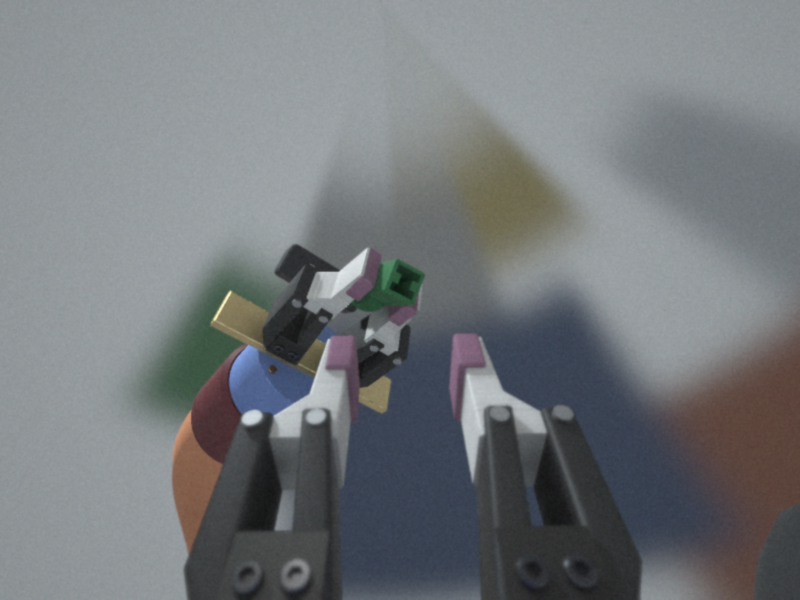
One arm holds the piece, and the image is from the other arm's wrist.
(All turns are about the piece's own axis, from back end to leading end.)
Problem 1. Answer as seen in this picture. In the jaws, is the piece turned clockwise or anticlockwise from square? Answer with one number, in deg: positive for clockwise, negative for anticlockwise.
-6

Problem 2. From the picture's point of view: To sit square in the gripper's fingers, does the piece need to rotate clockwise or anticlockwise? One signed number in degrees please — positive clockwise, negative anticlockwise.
6
